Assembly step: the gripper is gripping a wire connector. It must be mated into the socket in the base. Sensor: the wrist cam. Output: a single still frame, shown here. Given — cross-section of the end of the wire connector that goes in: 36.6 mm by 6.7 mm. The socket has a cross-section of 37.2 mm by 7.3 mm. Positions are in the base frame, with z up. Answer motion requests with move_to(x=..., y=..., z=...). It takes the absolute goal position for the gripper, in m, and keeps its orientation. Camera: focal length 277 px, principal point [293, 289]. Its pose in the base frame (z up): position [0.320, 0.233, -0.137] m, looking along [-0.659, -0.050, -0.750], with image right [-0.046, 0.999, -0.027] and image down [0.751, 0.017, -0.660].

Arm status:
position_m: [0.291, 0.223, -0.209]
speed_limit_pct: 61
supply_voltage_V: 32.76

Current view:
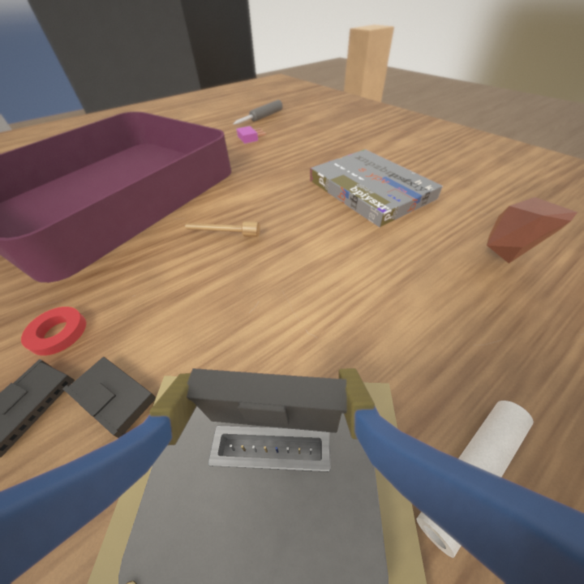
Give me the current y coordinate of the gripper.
0.223
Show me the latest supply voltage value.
32.76 V
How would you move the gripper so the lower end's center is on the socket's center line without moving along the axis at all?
move_to(x=0.294, y=0.220, z=-0.209)
